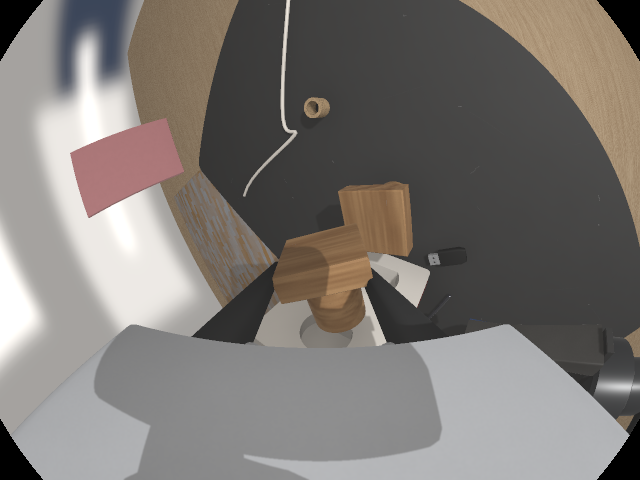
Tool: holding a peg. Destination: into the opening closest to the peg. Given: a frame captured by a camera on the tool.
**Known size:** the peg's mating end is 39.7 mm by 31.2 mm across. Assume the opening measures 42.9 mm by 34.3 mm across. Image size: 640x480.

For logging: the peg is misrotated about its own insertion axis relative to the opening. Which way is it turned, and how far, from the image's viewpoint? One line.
counterclockwise 34.8 degrees
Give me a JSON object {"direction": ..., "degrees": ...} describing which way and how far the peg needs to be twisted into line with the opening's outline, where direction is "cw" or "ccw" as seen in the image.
{"direction": "cw", "degrees": 34.8}
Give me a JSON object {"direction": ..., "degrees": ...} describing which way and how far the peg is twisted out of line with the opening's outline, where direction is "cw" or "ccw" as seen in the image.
{"direction": "ccw", "degrees": 34.8}
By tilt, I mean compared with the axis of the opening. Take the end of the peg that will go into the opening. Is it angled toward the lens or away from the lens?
Toward the lens
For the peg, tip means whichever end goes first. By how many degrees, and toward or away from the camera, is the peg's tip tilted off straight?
9.0 degrees, toward the camera.
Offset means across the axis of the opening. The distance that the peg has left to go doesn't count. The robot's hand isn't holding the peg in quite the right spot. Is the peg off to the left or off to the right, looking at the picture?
It's off to the right.
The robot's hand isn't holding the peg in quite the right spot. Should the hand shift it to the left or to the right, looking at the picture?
It should shift it to the left.
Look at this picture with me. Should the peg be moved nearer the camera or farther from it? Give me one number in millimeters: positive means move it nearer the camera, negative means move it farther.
+7.0 mm
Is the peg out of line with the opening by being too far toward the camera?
No
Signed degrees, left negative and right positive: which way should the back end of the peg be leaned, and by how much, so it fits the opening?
+16.7°
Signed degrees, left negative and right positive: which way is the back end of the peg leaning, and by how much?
-16.7°
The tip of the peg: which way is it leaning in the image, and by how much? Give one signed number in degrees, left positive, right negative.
-16.7°
